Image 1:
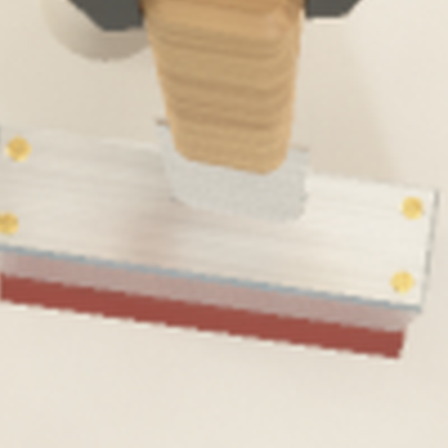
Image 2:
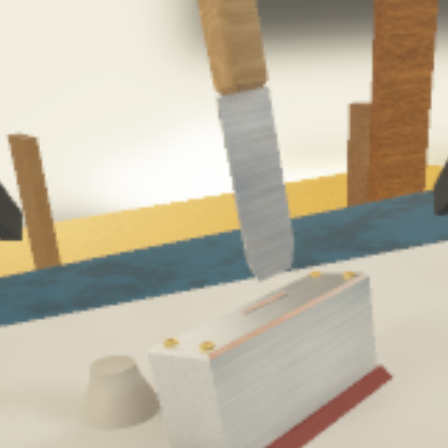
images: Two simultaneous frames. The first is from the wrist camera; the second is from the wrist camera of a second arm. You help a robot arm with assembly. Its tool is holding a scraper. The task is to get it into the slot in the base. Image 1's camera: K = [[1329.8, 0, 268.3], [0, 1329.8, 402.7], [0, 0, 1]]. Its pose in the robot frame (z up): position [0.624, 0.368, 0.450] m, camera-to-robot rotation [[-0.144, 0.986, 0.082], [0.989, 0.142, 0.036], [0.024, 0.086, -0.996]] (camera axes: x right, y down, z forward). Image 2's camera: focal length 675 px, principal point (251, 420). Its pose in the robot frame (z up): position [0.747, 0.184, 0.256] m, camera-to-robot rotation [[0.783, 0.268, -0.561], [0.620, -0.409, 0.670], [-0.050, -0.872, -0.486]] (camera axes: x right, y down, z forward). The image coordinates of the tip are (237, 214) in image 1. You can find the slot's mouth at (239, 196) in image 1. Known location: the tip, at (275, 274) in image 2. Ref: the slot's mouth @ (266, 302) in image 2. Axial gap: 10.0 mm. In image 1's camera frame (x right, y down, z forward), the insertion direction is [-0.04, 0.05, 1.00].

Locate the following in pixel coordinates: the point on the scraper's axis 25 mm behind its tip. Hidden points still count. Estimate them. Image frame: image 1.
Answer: (235, 185)
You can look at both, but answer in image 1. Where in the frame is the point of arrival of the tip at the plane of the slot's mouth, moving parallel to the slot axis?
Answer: (236, 223)
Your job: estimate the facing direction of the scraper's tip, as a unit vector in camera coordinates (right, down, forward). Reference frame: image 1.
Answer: [-0.01, 0.07, 1.00]
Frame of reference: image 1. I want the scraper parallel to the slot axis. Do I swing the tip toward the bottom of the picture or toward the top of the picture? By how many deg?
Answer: 1 degree up
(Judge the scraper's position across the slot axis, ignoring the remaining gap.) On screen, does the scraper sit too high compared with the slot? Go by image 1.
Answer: No
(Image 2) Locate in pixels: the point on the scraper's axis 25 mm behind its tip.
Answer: (262, 201)
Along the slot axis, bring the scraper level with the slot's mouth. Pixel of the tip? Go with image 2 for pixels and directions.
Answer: (279, 302)
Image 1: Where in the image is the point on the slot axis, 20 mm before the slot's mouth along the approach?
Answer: (242, 175)
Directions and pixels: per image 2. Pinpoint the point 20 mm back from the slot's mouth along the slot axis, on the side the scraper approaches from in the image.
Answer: (258, 246)
